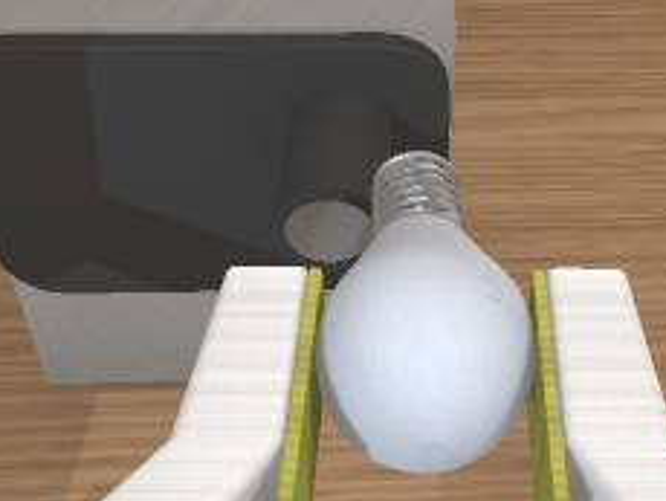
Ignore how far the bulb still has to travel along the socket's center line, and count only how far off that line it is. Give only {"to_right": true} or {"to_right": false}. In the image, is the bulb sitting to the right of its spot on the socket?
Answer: {"to_right": true}
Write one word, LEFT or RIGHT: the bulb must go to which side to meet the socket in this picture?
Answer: LEFT
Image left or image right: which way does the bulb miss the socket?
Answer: Image right
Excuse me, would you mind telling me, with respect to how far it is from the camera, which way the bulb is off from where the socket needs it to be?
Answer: Too near the camera
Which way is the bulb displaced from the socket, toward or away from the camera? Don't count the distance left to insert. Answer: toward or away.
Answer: toward
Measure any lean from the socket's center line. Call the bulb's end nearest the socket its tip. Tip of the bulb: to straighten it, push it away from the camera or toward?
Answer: Toward
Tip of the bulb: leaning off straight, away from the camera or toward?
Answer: Away
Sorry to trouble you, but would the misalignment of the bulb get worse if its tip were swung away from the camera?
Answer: Yes
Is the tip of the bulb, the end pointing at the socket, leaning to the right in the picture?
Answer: No
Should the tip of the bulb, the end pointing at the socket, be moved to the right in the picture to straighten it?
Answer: Yes
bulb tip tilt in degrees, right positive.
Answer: -2
